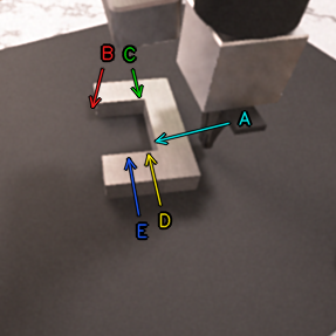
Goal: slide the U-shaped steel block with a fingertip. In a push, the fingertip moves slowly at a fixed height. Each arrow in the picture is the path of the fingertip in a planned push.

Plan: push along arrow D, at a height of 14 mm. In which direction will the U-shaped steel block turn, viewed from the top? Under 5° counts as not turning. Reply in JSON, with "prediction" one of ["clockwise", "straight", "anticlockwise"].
{"prediction": "straight"}
